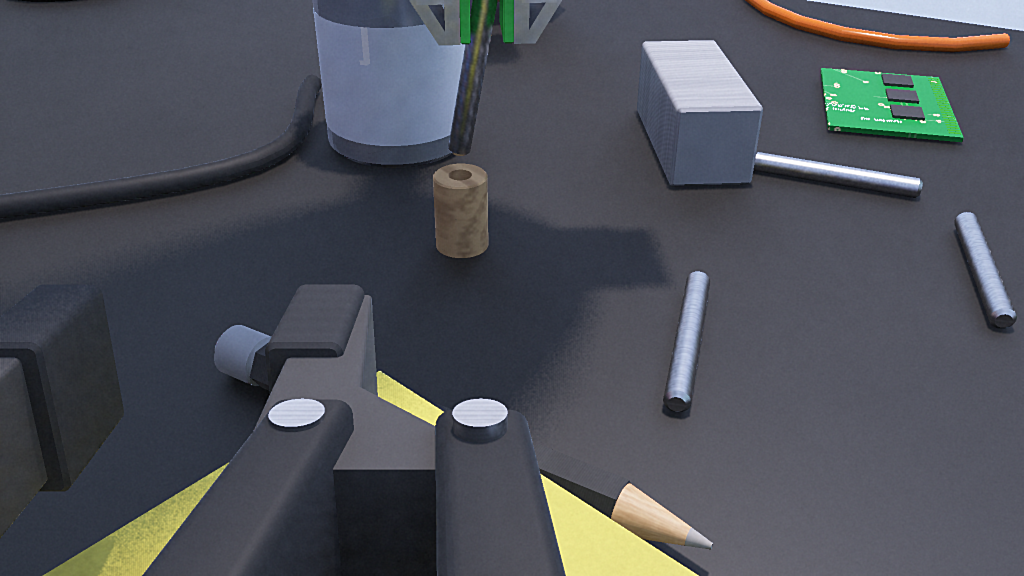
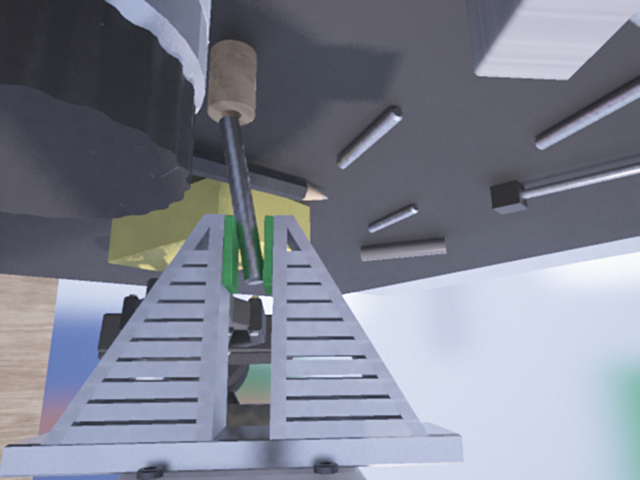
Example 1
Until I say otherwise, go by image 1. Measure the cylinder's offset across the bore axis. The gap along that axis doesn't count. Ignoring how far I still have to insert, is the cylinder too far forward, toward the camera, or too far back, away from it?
It's too far back.
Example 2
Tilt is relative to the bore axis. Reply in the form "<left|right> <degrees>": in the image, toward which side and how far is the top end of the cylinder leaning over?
right 11
